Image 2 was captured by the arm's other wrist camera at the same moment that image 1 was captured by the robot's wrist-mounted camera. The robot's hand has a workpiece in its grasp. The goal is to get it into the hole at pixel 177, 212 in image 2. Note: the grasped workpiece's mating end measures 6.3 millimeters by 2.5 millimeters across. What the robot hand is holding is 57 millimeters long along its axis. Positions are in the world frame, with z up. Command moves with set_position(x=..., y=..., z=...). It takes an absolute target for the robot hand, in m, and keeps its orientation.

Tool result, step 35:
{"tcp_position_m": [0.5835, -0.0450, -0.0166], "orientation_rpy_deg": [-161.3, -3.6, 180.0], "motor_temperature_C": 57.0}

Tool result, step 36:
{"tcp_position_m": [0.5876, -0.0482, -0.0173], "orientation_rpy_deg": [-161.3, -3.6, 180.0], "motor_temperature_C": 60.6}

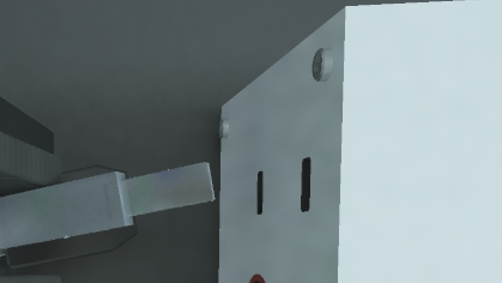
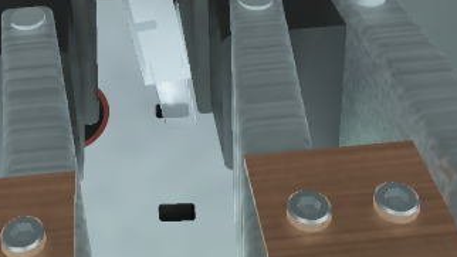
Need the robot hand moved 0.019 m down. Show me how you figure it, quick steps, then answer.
Now at [0.5876, -0.0482, -0.0173]
Move by [0.0000, 0.0000, -0.0190]
x: 0.5876 + 0.0000 = 0.5876
y: -0.0482 + 0.0000 = -0.0482
z: -0.0173 - 0.0190 = -0.0363
So: set_position(x=0.5876, y=-0.0482, z=-0.0363)
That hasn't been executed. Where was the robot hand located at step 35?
[0.5835, -0.0450, -0.0166]
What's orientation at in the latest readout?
[-161.3, -3.6, 180.0]
